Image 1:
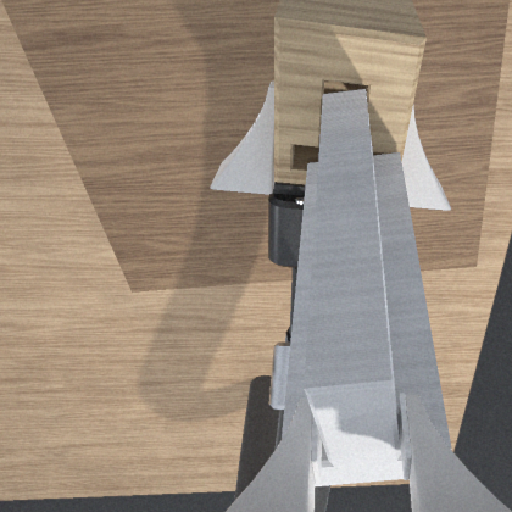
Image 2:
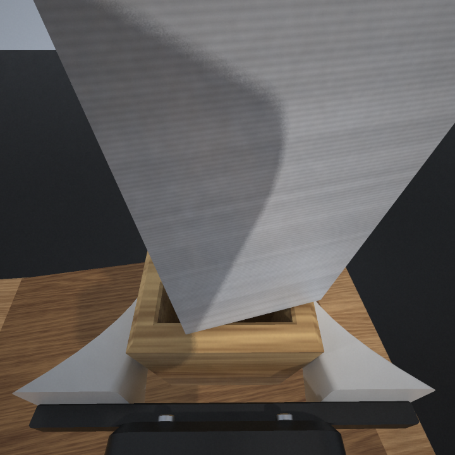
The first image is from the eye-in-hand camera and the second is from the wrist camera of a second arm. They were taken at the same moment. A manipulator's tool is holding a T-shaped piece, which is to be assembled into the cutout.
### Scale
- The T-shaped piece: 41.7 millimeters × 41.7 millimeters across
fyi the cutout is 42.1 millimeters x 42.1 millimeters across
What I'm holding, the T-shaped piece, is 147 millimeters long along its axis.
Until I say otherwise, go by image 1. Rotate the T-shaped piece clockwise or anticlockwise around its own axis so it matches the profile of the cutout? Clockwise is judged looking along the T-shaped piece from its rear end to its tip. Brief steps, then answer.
Across its tip, its midline runs from (306, 143) to (395, 132)
Matched to the cutout, that would run from (305, 133) to (395, 142)
So it's rolled about 14° anticlockwise
=> clockwise
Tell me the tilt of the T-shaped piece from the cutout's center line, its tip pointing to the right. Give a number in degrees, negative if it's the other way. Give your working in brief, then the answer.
Tip at (351, 138)
50 mm back along its center line: (353, 202)
If it were straight, that would be at (353, 202)
The difference has a component of 0.4 px to the left
At about 2.74 px/mm, that's 0.4 / 2.74 = 0.1 mm
Its rear end leans asin(0.1 / 50) = 0° that way
=> 0
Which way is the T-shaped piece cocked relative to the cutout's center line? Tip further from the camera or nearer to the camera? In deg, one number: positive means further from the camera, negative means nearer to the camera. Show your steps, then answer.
If it were straight, the T-shaped piece would be seen about 27° from end-on
It's seen about 26° from end-on
Its rear end leans 27 - 26 = 1° nearer to the camera, so its tip points further from the camera
=> 1
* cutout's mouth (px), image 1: (341, 132)
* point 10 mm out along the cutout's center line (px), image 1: (341, 143)
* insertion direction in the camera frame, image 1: [-0.04, -0.70, 0.71]
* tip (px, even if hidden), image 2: (237, 259)
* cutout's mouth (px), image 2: (225, 261)
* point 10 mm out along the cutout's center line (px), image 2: (225, 246)
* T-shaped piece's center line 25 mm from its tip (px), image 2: (240, 211)
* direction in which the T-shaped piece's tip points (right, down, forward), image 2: [0.00, 0.61, 0.79]
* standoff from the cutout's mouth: 3.1 mm
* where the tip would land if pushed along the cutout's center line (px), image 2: (236, 263)
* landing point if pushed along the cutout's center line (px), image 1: (350, 134)
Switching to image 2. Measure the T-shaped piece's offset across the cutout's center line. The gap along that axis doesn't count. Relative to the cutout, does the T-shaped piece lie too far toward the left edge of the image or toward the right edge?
It lies too far toward the right edge.
